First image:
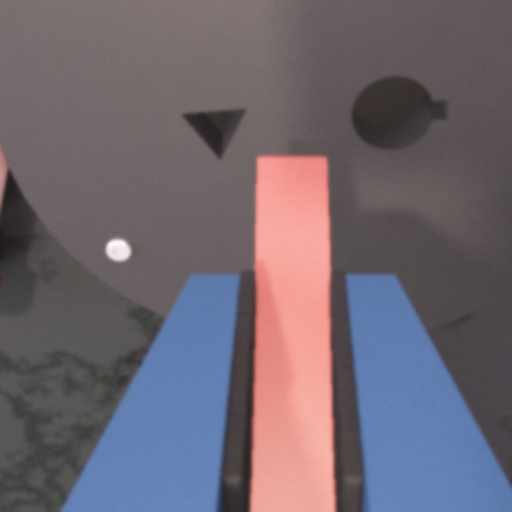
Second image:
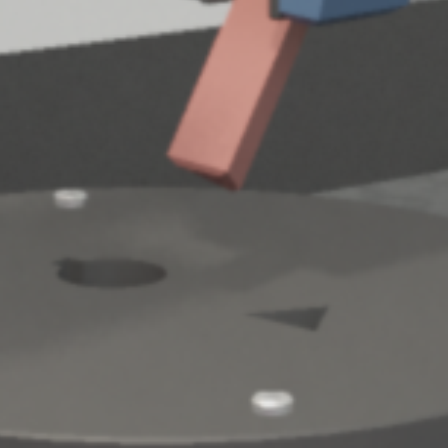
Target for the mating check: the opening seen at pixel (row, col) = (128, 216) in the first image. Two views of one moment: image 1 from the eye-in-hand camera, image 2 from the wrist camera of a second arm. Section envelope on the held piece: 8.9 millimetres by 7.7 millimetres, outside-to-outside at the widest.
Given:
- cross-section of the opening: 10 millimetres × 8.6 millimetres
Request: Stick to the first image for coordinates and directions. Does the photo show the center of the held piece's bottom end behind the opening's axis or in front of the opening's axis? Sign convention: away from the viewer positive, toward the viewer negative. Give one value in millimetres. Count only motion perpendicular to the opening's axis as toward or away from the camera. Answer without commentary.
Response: -3
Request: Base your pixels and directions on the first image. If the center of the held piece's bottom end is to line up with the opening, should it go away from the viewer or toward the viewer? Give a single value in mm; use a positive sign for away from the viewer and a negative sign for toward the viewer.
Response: +3
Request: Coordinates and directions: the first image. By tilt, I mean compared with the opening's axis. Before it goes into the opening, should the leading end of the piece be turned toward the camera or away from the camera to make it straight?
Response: away
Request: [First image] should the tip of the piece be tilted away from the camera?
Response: yes
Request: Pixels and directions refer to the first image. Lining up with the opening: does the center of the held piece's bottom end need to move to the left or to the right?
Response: Left
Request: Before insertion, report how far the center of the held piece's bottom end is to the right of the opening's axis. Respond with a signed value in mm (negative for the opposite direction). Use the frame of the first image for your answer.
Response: +11
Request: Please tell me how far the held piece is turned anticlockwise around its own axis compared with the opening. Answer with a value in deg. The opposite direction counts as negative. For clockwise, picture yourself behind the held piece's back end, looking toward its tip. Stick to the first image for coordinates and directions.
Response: -4.0
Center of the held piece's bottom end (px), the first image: (291, 162)
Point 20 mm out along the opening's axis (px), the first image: (207, 204)
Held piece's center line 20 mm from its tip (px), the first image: (292, 311)
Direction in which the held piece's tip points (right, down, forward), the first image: [-0.01, -0.86, 0.51]
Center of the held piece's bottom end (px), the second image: (209, 177)
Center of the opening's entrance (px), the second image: (296, 317)
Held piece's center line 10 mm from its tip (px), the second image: (245, 92)
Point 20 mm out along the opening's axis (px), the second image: (298, 132)
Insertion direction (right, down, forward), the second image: [-0.02, 0.92, 0.40]
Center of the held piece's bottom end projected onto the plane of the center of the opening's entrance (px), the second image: (209, 300)
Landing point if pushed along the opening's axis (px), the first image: (288, 114)
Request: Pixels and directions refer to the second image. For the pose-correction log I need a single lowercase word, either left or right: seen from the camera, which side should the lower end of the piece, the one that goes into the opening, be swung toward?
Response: right
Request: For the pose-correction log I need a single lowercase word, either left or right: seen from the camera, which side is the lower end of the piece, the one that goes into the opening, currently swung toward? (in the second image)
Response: left
